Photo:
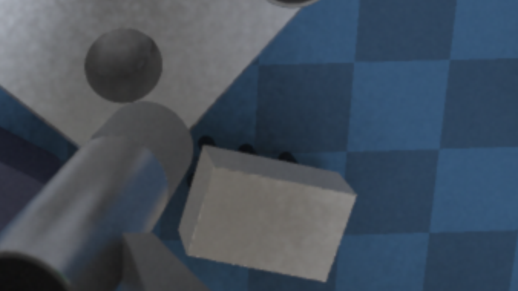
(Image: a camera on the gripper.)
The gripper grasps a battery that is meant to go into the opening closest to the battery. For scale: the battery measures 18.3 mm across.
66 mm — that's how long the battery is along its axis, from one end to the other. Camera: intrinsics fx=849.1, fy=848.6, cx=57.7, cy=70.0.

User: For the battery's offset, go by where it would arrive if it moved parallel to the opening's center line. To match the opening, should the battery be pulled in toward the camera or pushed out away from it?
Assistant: Pulled in
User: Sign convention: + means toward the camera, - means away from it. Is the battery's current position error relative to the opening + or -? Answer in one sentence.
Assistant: The error is -.
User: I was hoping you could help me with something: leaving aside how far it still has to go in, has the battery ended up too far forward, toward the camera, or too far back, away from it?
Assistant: back
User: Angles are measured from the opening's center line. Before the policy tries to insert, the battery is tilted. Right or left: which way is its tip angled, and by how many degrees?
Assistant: Right, 21 degrees
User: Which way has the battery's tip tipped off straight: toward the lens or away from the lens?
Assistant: Away from the lens, by 8°.
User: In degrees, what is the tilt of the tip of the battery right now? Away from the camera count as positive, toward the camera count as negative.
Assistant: +8°
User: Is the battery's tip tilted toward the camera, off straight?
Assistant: No.
